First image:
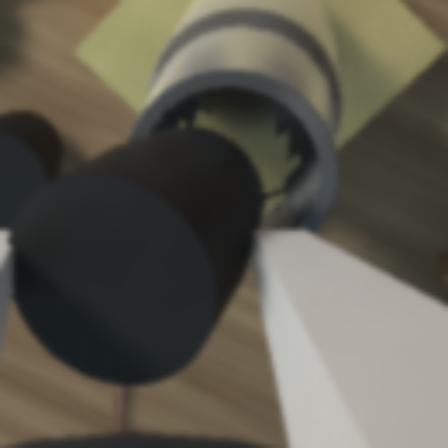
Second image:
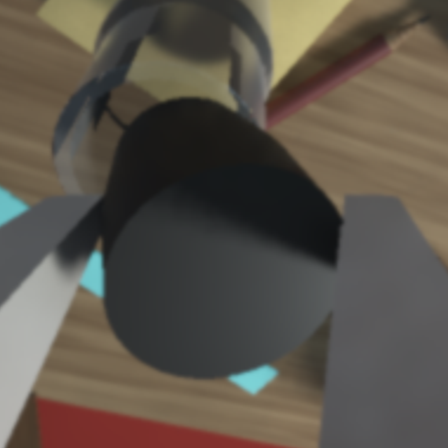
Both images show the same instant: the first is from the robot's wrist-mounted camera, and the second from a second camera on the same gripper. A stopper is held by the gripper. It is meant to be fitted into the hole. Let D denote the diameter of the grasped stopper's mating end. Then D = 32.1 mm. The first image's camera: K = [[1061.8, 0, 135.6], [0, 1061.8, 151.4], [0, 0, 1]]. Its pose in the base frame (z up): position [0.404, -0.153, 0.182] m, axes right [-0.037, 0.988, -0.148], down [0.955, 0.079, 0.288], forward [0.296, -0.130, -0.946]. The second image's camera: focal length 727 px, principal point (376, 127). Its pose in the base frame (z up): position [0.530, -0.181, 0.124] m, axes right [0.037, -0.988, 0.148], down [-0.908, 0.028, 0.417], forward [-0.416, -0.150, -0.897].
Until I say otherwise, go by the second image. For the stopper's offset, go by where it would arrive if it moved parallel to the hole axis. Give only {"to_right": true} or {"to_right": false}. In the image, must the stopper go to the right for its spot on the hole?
{"to_right": false}

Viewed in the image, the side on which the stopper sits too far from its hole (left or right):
Right
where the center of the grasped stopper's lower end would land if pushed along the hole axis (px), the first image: (199, 183)
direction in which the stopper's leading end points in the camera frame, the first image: [0.39, -0.30, 0.87]
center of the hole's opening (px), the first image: (229, 173)
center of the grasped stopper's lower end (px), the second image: (186, 162)
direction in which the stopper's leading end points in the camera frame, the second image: [-0.39, -0.36, 0.85]

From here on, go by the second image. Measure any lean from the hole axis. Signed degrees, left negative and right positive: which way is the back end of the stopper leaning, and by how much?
+13°

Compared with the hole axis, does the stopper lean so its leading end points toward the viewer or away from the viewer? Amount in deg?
6° away

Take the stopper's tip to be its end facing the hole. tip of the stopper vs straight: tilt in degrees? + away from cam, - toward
+6°
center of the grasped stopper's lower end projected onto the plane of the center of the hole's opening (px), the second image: (189, 147)
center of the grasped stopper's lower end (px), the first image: (196, 194)
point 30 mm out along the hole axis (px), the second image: (138, 248)
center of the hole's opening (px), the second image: (161, 159)
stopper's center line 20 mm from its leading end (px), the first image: (155, 234)
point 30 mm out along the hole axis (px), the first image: (216, 232)

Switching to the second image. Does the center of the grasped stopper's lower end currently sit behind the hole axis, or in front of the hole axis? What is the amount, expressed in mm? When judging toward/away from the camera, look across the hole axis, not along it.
3.7 mm in front

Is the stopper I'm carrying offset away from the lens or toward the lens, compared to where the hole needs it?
It's offset toward the lens.

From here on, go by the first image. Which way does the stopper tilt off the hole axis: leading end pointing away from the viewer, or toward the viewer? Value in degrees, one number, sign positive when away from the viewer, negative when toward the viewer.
-5

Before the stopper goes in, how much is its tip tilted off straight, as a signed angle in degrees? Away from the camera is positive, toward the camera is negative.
-5°

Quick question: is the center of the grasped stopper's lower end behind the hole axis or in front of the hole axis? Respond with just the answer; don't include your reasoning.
behind

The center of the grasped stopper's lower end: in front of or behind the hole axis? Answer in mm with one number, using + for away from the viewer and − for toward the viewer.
3.3
